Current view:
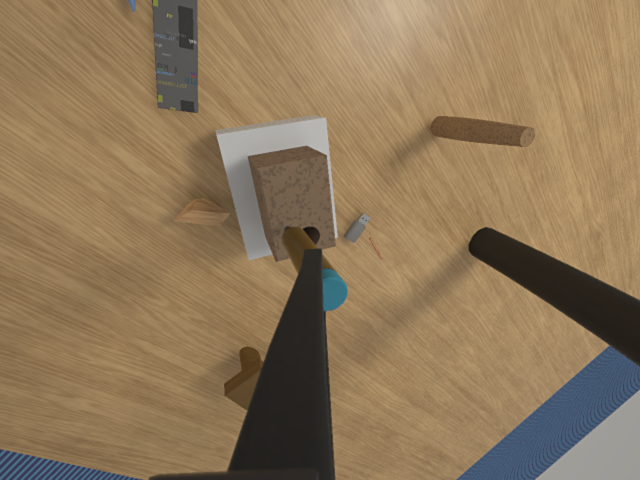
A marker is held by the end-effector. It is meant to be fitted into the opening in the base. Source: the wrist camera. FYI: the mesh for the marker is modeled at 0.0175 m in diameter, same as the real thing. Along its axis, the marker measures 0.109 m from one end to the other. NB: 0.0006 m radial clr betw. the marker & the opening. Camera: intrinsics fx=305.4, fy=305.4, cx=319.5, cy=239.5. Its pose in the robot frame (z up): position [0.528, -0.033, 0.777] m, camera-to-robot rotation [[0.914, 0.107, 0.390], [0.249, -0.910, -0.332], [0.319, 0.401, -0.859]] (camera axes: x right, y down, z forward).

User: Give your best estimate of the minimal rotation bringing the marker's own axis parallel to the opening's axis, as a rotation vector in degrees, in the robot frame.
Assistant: [4, 3, 0]
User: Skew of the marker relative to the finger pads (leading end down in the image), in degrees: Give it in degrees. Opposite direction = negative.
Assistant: 0
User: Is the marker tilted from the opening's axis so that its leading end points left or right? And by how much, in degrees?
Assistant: Right, 2°
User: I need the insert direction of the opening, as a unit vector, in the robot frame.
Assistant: [0.00, 0.00, -1.00]
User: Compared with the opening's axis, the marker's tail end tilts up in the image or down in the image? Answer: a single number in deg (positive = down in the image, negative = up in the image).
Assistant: -5
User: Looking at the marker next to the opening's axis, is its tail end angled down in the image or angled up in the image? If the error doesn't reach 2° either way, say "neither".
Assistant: Up
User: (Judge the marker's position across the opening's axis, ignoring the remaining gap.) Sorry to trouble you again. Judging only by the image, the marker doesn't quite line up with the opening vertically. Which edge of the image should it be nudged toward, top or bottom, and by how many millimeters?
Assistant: Bottom, 12 mm
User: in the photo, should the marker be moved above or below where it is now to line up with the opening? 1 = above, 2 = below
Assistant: 2
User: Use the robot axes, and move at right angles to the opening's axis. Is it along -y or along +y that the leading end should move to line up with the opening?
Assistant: -y
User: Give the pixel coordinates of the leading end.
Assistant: (286, 226)
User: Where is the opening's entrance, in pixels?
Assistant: (309, 237)
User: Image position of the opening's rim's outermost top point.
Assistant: (308, 226)
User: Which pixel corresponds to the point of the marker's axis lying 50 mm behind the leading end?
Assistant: (300, 249)
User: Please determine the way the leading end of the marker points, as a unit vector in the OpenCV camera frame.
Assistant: [-0.28, -0.32, 0.90]
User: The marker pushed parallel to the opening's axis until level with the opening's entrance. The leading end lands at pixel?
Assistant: (285, 226)
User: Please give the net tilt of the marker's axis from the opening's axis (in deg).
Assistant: 5°
